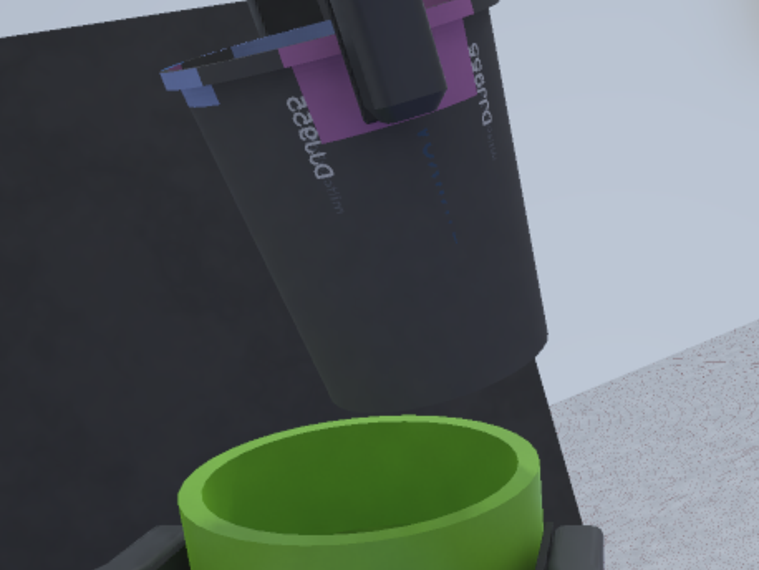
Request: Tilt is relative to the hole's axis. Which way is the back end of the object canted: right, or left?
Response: It's canted left.
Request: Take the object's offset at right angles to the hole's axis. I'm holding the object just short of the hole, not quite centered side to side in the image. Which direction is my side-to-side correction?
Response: Leftward.
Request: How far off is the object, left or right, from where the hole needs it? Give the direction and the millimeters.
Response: 12.2 mm right
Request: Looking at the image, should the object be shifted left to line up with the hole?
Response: Yes
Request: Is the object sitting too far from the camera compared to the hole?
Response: Yes
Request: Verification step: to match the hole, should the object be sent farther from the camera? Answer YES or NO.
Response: NO
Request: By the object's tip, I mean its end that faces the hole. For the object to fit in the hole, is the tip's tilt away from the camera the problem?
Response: Yes
